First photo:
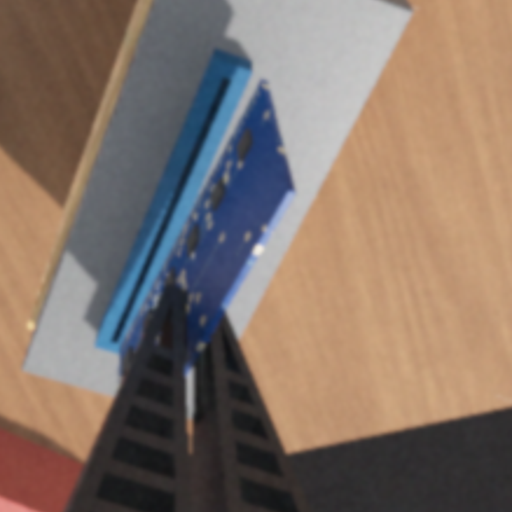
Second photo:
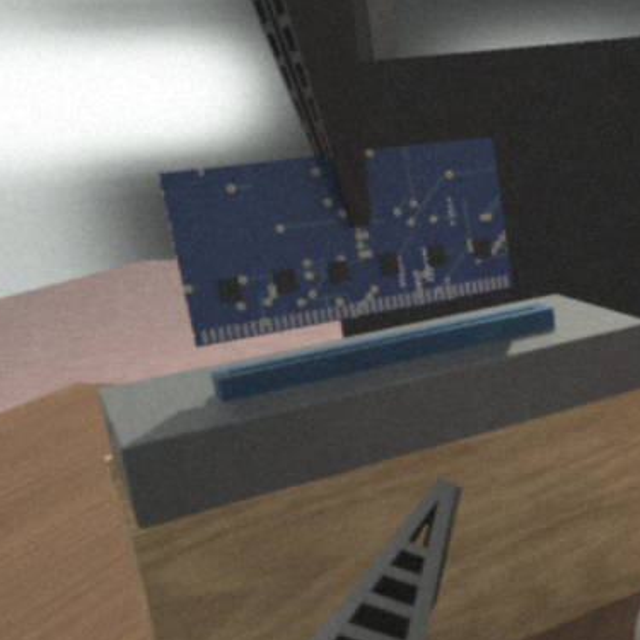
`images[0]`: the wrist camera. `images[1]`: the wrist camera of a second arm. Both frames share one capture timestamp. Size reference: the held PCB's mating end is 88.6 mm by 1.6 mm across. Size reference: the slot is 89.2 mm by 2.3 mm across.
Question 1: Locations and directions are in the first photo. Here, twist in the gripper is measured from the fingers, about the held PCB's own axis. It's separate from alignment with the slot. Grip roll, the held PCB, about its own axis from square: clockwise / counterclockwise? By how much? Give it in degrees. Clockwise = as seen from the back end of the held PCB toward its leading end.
0°

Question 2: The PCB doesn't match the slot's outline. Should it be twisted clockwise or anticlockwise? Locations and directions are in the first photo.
anticlockwise

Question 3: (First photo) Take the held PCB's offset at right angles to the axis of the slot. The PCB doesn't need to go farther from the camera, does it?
Yes, it does.

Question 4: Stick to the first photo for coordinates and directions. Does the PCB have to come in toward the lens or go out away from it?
out
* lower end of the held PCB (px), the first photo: [186, 225]
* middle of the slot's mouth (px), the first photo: [165, 223]
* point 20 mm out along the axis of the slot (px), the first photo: [159, 272]
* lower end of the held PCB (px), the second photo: [366, 314]
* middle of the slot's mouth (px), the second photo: [395, 337]
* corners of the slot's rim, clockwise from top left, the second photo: [234, 370], [528, 307], [532, 309], [236, 372]
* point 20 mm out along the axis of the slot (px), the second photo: [386, 266]
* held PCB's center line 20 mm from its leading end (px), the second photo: [353, 243]
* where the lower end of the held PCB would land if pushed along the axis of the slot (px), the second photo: [369, 338]
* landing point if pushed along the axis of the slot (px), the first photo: [187, 209]

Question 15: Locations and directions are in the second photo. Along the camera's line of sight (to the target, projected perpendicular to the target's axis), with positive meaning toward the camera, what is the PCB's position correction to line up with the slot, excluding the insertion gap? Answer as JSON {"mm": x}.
{"mm": 1.8}

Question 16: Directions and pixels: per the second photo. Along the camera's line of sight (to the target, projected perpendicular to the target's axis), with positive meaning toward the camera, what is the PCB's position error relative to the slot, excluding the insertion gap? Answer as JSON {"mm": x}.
{"mm": -1.8}

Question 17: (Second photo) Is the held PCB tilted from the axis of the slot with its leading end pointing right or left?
right

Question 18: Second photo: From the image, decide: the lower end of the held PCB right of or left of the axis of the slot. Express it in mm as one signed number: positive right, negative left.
-7.1
